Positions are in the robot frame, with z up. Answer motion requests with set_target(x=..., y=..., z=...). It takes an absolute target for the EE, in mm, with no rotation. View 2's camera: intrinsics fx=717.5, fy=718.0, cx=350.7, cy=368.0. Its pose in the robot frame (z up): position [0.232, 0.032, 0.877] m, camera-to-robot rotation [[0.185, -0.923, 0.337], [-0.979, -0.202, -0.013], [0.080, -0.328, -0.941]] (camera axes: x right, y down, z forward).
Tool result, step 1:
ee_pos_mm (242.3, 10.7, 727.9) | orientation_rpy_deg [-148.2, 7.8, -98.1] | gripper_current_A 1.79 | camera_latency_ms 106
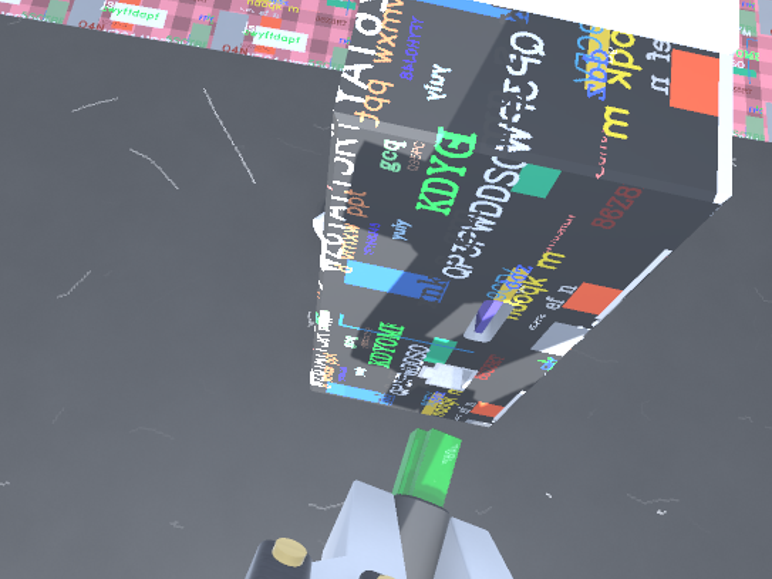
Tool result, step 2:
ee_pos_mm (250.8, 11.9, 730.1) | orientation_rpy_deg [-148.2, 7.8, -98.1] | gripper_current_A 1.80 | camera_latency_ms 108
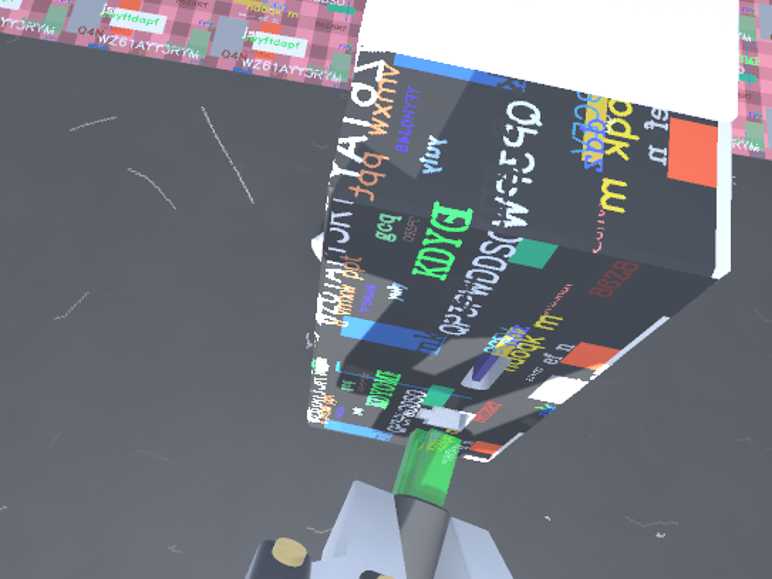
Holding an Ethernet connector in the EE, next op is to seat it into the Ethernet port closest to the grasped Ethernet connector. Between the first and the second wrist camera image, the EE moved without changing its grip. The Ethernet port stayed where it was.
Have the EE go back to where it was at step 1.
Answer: set_target(x=242.3, y=10.7, z=727.9)

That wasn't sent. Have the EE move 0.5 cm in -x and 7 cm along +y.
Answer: set_target(x=245.8, y=81.9, z=730.1)
